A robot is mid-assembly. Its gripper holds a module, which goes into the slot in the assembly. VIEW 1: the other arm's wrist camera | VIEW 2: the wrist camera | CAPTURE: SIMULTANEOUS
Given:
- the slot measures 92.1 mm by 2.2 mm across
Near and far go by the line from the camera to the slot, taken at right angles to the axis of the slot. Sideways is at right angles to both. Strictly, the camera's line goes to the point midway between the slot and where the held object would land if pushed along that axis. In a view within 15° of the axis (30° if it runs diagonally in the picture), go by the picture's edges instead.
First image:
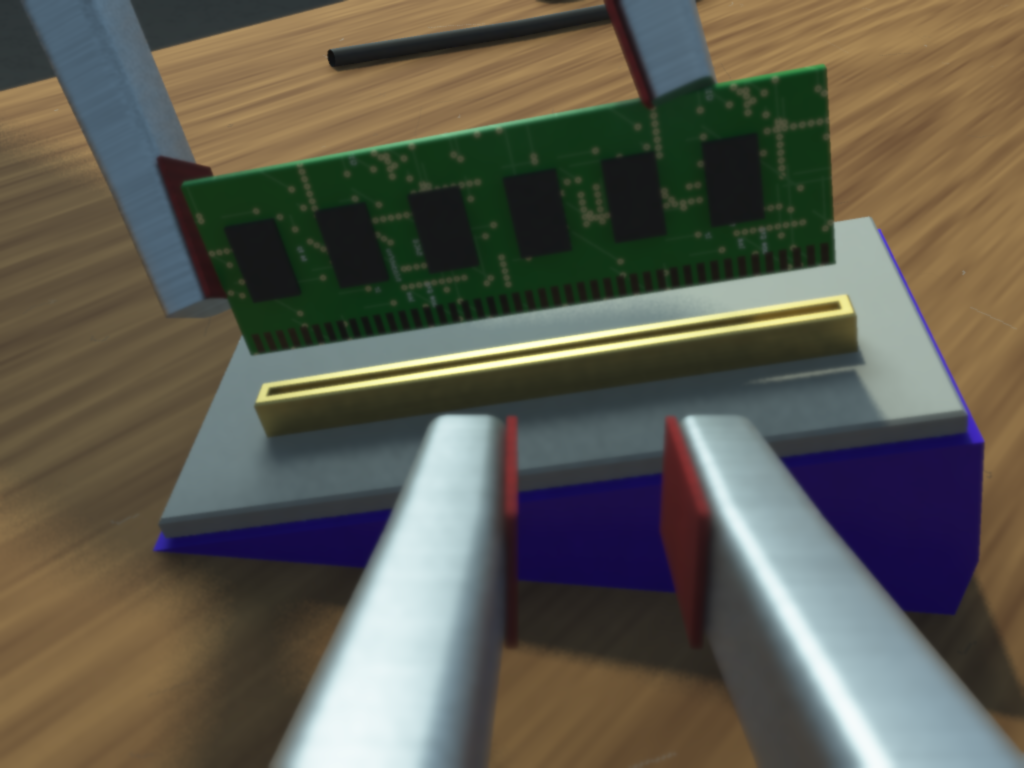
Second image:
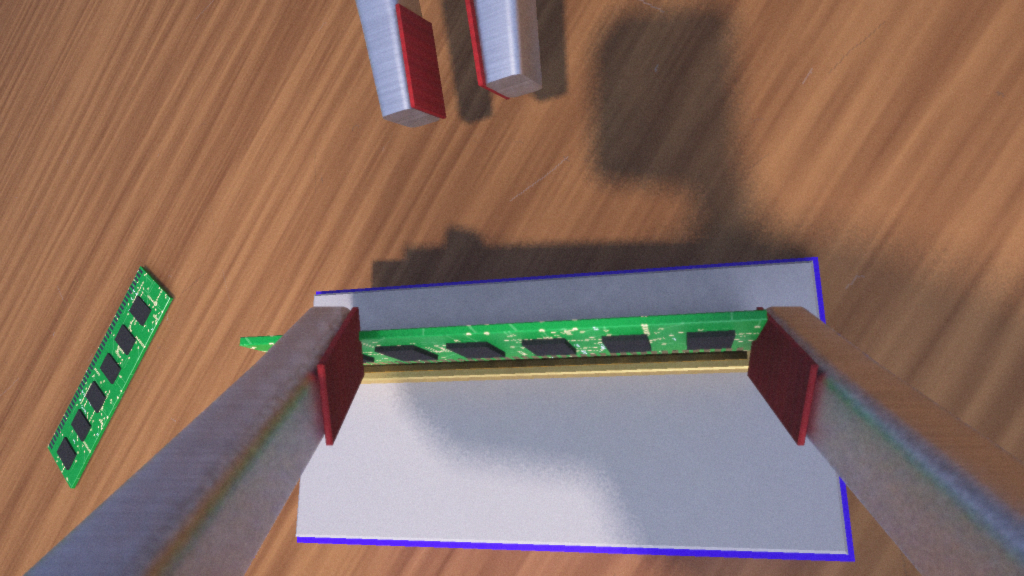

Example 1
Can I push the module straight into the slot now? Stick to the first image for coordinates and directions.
Yes. It's lined up and straight, so guide it straight in.
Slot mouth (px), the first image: (542,350)
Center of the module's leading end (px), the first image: (531,309)
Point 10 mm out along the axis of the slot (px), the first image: (529,296)
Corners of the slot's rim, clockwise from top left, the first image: (279,386), (827,302), (829,310), (276,394)
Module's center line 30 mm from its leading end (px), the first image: (489,128)
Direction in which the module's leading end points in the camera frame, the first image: [0.21, 0.80, 0.56]
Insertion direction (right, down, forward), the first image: [0.21, 0.80, 0.57]
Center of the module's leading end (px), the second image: (519,355)
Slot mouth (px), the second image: (527,361)
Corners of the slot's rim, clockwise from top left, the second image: (346,363), (738,348), (739,359), (345,373)
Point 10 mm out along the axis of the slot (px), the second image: (516,354)
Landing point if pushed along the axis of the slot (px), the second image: (528,360)
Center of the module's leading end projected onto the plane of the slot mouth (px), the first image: (541,351)
